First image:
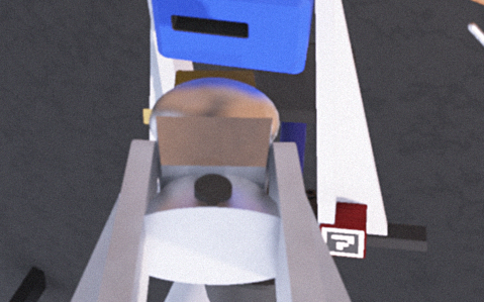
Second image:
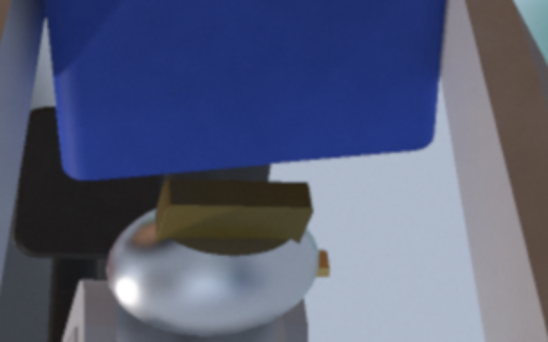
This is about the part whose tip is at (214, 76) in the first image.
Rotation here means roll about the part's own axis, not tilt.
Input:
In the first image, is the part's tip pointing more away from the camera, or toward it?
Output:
Away
